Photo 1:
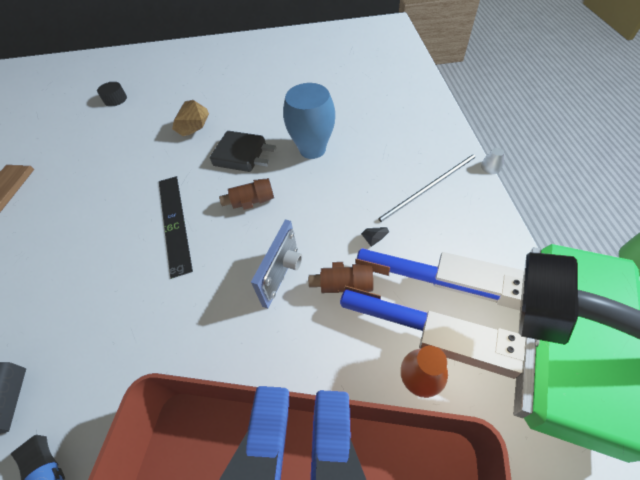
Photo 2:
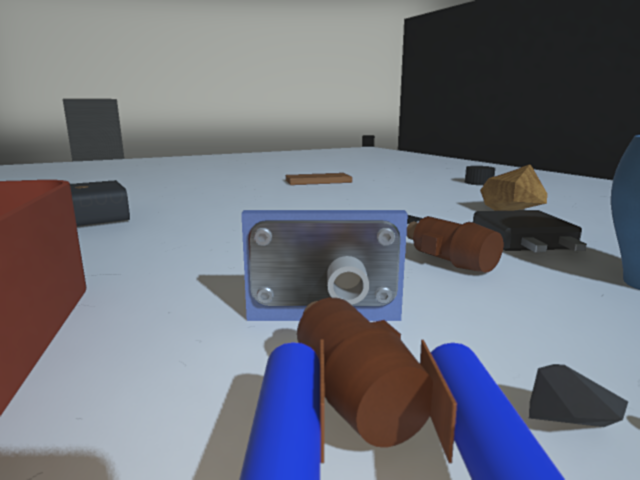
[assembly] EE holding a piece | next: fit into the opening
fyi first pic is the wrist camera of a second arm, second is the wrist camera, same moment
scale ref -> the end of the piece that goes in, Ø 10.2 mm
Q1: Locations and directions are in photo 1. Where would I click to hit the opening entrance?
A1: [298, 262]
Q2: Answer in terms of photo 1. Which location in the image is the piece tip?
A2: [308, 281]
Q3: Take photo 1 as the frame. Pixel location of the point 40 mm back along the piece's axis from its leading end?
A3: [359, 279]
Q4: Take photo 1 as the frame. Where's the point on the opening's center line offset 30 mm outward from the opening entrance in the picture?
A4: [334, 272]
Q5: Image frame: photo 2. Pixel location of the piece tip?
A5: [316, 315]
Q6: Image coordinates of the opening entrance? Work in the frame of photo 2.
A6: [348, 285]
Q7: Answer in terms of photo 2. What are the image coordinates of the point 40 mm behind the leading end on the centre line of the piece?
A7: [376, 384]
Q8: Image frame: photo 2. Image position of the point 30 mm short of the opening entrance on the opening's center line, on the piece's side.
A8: [355, 327]
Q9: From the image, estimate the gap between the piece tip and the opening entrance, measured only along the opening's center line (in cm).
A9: 1.25 cm
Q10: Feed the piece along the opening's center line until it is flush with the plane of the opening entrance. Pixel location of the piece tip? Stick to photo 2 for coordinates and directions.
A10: [316, 298]
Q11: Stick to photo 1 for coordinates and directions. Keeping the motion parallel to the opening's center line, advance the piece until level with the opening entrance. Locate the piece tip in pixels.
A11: [294, 276]
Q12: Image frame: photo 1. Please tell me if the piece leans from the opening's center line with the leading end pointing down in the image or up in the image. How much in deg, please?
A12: Down, 19°
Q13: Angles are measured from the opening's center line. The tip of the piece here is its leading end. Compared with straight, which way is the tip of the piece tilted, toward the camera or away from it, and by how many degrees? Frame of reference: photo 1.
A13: Toward the camera, 9°
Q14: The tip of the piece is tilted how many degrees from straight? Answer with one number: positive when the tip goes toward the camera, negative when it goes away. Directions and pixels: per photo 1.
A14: +9°
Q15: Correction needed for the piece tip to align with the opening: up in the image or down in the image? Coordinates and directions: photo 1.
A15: Up
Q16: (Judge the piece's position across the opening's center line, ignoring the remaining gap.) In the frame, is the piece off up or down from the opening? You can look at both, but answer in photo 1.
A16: down
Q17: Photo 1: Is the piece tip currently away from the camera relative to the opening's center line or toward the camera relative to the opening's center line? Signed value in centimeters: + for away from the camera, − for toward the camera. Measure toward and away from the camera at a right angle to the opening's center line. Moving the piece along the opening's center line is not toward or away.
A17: -0.04
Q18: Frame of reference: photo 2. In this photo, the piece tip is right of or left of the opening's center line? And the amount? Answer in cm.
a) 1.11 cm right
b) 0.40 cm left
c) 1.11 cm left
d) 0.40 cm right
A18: c
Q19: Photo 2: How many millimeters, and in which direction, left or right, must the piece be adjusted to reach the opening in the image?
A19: 11.1 mm, right
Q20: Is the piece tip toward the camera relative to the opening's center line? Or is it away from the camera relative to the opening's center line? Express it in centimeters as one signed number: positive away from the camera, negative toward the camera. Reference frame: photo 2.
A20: 0.40
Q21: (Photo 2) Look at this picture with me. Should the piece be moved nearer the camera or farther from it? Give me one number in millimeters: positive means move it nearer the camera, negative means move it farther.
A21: +4.0 mm
